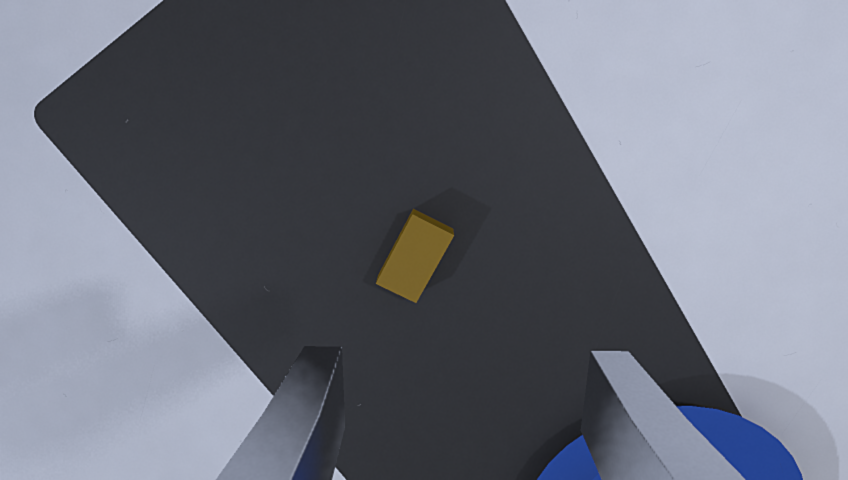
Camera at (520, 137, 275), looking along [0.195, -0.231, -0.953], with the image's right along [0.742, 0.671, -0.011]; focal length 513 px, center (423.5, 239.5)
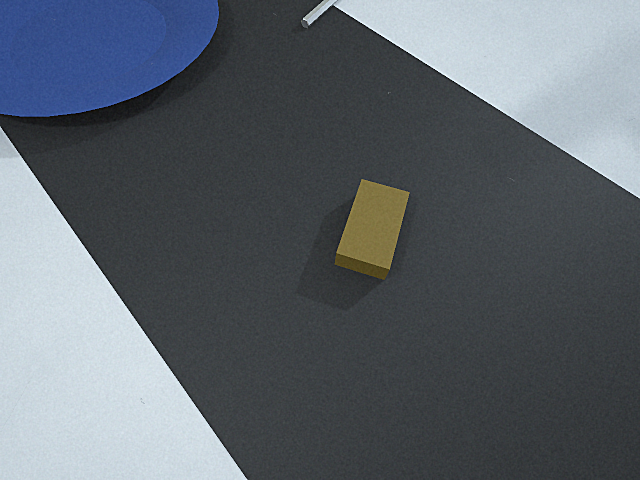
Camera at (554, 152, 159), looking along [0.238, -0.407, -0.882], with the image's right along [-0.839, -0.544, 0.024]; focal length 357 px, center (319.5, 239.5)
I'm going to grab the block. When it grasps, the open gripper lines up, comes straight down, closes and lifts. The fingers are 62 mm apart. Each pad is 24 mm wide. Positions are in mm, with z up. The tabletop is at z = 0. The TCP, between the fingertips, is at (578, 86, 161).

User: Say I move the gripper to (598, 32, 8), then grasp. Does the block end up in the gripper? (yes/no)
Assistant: no

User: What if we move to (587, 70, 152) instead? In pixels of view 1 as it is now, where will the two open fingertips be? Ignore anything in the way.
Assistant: (337, 422) and (555, 426)

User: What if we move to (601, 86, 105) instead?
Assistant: (415, 337) and (583, 339)
